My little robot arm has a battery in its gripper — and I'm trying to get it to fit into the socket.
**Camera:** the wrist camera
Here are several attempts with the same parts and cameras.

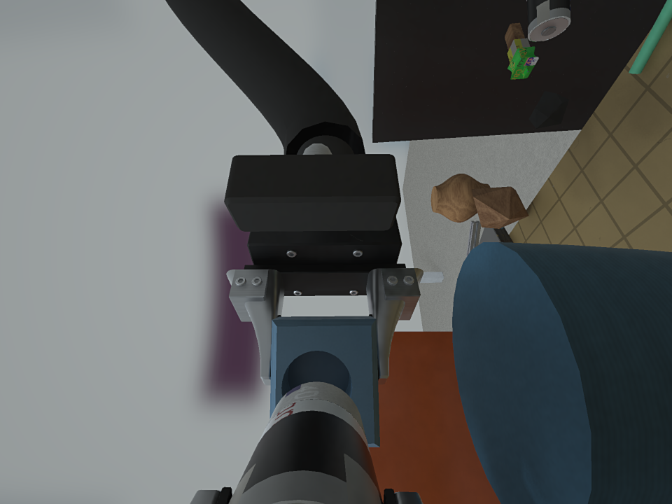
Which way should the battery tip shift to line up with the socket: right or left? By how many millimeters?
1.5 mm left

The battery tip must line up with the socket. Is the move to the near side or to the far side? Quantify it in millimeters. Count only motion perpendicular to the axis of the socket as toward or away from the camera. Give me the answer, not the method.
1.9 mm to the near side
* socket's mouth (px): (316, 387)
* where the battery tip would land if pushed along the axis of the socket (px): (320, 393)

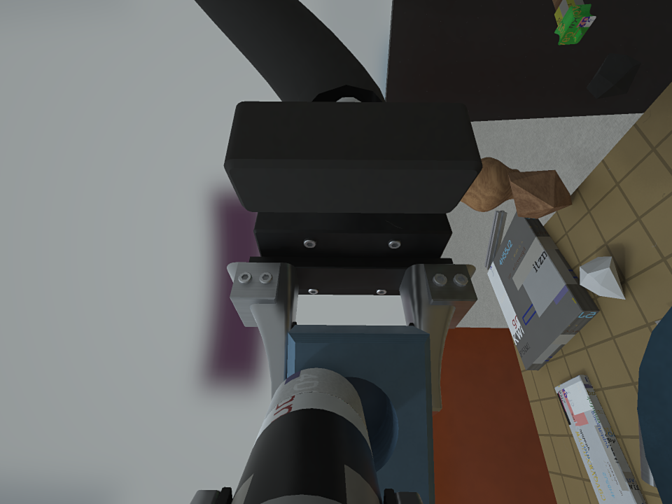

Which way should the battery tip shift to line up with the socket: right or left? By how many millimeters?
9.4 mm right

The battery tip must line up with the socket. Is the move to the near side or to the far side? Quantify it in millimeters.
4.4 mm to the far side
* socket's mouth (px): (350, 427)
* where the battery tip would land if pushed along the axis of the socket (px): (316, 411)

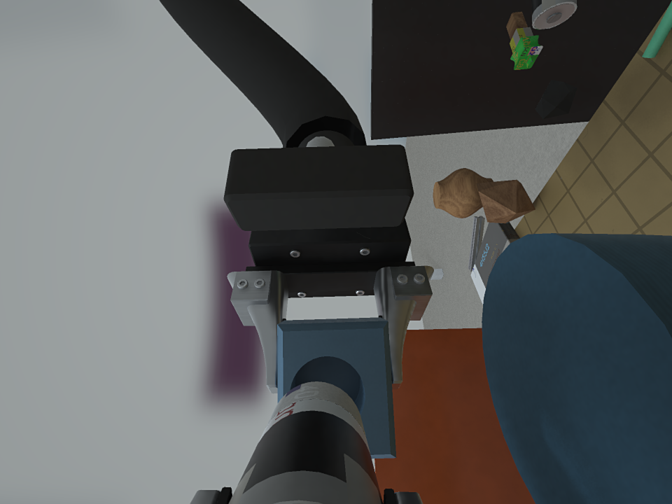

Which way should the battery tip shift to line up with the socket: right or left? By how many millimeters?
2.8 mm right

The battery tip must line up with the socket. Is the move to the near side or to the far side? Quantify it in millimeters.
1.4 mm to the near side
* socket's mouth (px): (327, 395)
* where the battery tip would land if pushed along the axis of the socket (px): (319, 399)

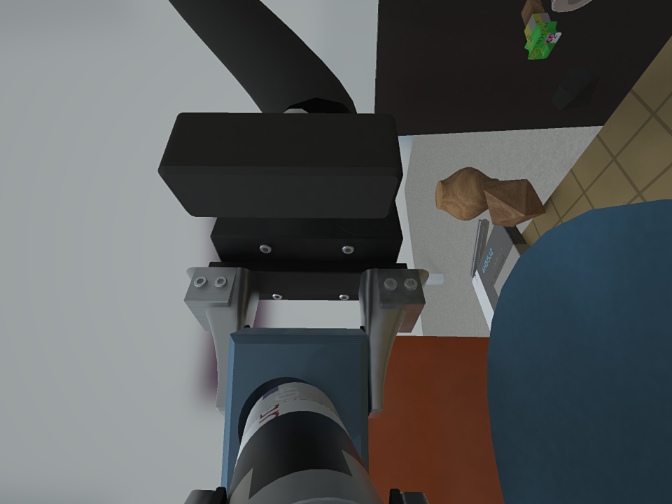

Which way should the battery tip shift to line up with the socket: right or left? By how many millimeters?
2.3 mm left

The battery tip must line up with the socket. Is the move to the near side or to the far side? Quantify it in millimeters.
1.0 mm to the far side
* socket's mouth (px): (285, 427)
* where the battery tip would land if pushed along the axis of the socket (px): (294, 426)

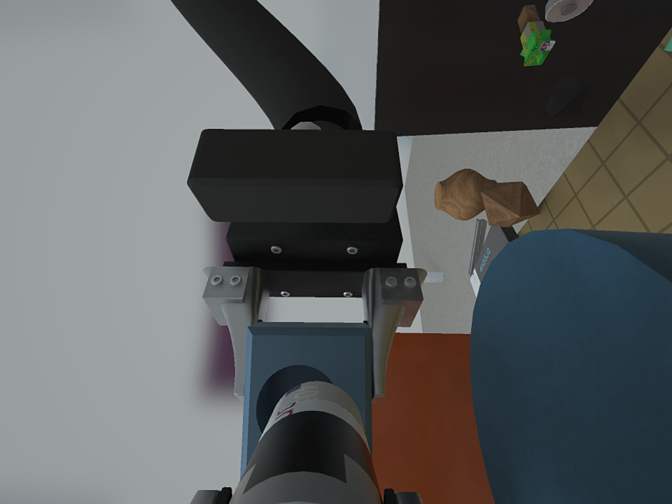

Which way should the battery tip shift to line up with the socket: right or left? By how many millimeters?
6.4 mm left
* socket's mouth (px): (298, 409)
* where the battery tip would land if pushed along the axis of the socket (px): (318, 410)

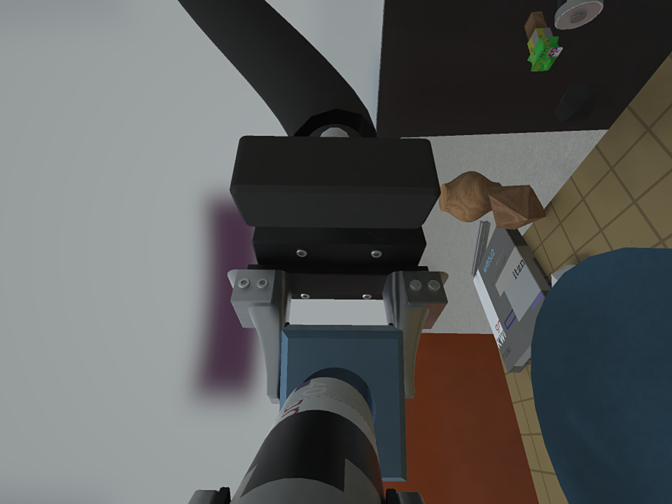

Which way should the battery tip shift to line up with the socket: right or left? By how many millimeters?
2.7 mm right

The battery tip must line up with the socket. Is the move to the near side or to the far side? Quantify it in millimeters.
2.2 mm to the far side
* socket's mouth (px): (334, 410)
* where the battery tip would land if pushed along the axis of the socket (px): (325, 404)

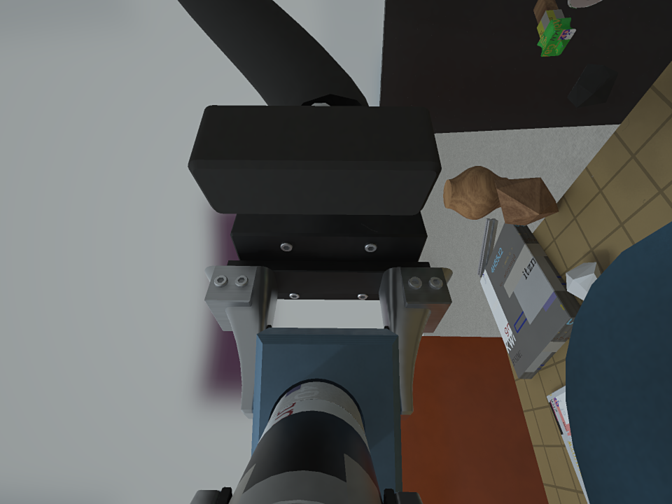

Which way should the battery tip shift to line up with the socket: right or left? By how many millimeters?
0.0 mm

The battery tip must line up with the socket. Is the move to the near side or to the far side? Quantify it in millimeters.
0.0 mm
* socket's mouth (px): (316, 430)
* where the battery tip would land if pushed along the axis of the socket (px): (316, 430)

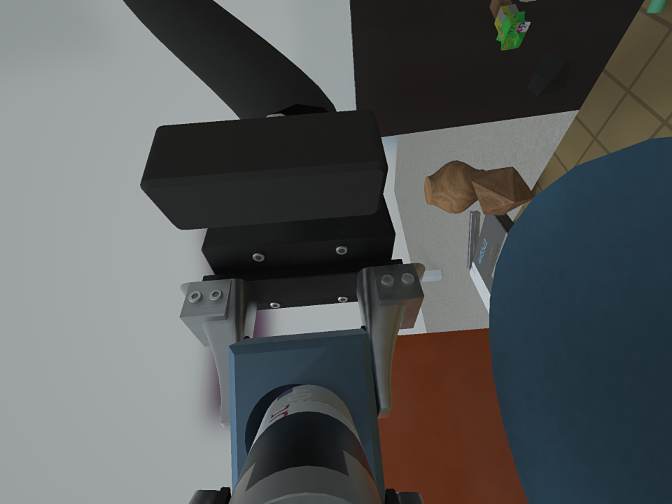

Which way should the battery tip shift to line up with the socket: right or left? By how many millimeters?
3.6 mm left

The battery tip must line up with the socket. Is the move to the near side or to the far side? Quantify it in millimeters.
1.7 mm to the far side
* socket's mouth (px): (293, 435)
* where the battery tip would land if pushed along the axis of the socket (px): (307, 432)
